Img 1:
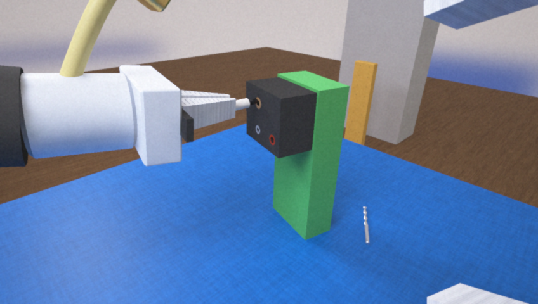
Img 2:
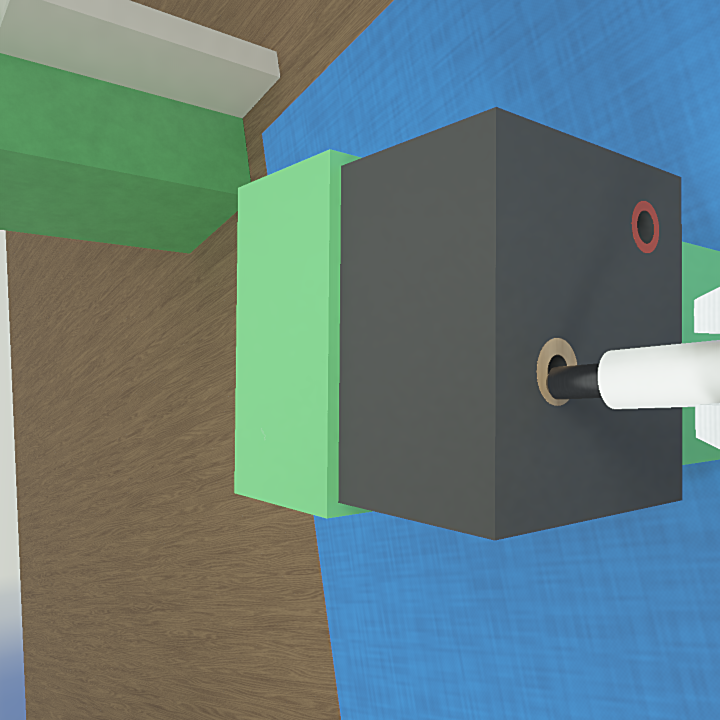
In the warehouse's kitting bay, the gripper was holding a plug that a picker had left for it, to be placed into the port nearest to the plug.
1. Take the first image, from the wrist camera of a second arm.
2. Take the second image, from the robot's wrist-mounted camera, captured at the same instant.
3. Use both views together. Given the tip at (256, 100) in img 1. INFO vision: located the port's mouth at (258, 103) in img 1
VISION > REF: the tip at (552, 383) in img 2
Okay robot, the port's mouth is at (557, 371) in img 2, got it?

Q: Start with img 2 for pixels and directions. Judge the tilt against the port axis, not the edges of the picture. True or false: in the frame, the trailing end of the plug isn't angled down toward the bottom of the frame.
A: True
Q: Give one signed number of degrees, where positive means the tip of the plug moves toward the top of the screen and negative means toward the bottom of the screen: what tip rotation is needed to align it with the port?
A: 4
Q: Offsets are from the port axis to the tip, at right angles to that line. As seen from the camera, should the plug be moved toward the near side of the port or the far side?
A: far
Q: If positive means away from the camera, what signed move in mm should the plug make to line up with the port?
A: +2 mm
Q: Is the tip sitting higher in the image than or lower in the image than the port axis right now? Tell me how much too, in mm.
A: lower, 2 mm
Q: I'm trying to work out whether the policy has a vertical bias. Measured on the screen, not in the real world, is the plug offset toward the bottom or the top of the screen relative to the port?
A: Bottom
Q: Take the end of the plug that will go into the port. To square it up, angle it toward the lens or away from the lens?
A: Away from the lens
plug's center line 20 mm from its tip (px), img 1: (239, 104)
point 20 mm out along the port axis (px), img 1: (240, 105)
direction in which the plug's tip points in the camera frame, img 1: [0.83, -0.27, 0.49]
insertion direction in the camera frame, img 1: [0.86, -0.21, 0.46]
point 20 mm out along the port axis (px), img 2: (672, 371)
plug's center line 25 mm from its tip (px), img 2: (705, 373)
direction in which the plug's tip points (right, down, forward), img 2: [-0.66, 0.08, 0.75]
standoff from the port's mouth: 0 mm
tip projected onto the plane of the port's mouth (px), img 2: (551, 383)
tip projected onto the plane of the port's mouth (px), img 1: (257, 100)
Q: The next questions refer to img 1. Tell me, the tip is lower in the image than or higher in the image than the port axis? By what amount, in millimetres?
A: higher, 2 mm
